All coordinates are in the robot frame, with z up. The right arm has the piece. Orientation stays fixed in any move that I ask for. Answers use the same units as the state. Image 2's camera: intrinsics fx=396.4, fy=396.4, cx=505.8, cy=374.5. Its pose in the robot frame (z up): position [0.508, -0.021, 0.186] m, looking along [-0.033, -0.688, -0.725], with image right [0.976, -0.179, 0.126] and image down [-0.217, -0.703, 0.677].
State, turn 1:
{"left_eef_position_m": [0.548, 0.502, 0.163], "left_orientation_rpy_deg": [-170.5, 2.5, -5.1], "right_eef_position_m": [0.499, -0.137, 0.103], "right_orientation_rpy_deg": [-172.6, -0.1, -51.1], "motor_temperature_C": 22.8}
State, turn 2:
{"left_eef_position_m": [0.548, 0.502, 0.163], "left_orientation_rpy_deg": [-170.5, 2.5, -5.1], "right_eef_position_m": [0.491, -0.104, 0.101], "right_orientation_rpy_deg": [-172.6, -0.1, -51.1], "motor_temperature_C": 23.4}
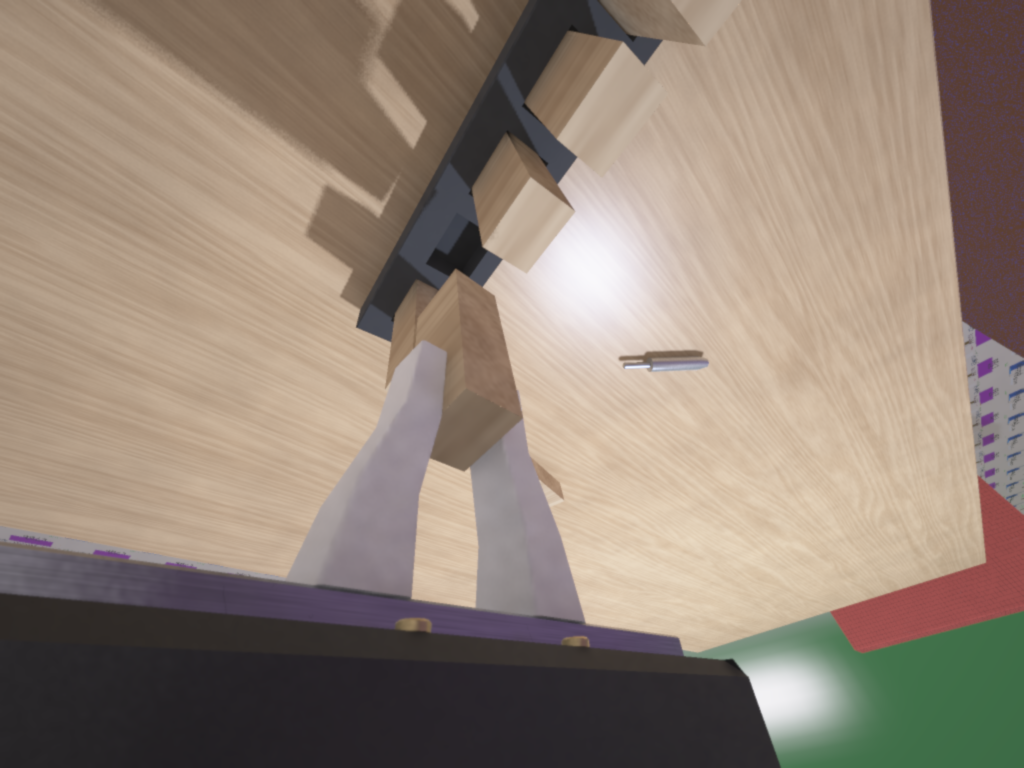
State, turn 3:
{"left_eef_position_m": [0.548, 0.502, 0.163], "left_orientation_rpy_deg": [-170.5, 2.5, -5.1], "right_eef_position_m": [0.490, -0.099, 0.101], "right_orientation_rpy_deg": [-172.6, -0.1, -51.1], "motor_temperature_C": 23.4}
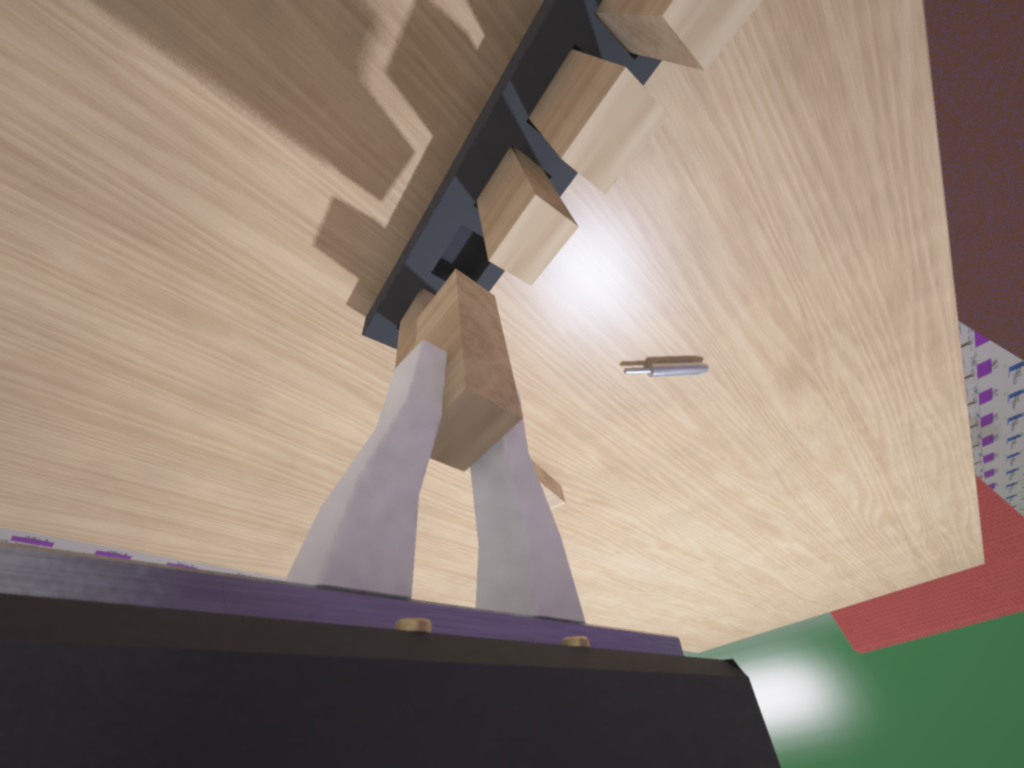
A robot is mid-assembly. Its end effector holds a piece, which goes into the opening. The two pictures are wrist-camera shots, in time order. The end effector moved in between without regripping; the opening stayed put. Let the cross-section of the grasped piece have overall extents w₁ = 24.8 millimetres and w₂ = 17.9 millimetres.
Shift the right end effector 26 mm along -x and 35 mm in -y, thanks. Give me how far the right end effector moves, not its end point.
[-0.026, -0.035, 0.000]
